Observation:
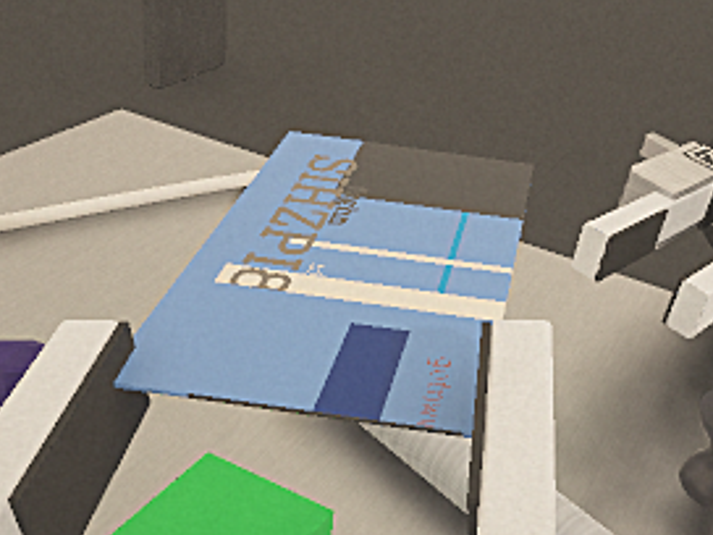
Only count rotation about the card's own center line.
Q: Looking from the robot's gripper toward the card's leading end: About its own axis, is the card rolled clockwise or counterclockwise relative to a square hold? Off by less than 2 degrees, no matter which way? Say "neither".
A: Clockwise
